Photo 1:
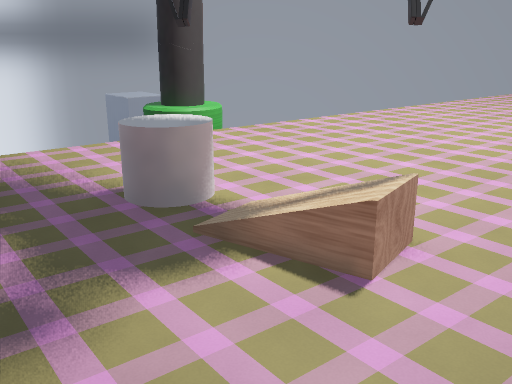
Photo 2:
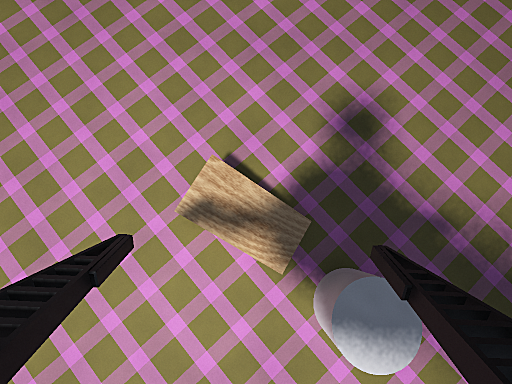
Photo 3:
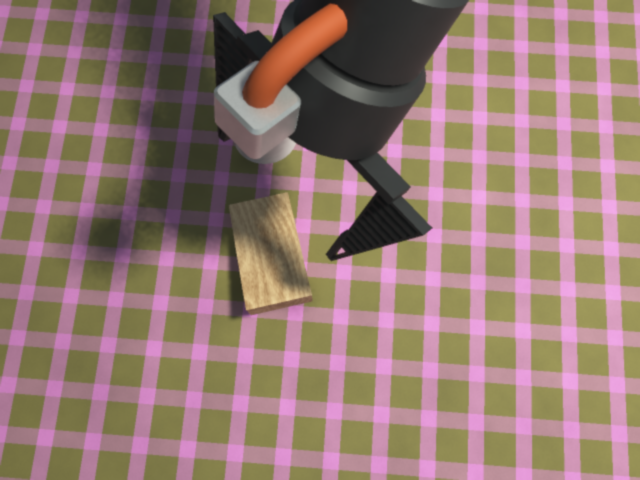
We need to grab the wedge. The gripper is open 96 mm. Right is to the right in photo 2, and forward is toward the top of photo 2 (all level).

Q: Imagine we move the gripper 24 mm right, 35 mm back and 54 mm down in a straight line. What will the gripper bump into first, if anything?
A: The plastic cylinder
